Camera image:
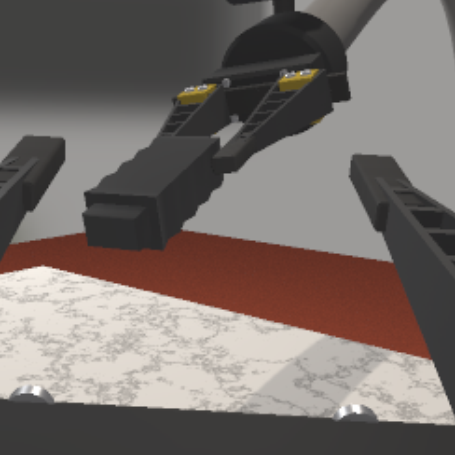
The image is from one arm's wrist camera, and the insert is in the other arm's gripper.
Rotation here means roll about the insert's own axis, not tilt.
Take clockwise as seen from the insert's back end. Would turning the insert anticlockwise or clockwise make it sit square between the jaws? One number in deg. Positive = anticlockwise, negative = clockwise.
-7
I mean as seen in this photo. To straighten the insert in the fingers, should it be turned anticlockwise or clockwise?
Anticlockwise
